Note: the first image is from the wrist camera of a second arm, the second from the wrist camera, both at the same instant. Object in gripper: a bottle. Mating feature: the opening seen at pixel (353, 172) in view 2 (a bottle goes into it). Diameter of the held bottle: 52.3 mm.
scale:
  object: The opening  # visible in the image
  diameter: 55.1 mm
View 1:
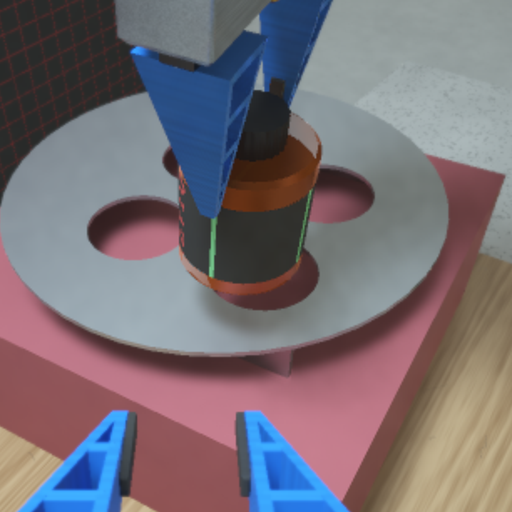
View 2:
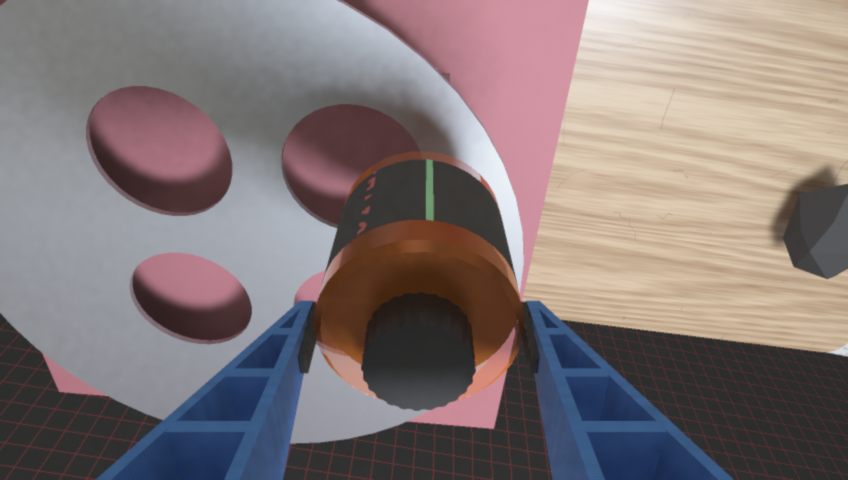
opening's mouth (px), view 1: [262, 270]
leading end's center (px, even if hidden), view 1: [239, 252]
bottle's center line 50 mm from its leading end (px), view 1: [249, 156]
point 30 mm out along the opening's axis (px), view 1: [264, 222]
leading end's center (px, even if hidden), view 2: [421, 222]
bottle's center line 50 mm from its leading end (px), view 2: [419, 316]
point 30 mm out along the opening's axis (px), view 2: [339, 214]
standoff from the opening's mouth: 34 mm
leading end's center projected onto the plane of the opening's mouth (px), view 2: [426, 174]
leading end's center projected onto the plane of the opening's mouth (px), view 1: [239, 307]
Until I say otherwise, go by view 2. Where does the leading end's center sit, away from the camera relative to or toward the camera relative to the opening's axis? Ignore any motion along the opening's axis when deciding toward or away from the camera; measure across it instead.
toward
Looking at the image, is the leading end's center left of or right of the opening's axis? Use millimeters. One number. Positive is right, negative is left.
27
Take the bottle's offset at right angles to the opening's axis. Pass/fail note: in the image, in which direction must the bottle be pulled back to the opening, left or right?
Left
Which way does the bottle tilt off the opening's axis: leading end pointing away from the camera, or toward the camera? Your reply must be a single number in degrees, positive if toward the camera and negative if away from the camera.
-5
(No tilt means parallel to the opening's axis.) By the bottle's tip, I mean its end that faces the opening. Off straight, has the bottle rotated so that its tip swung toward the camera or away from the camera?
Away from the camera
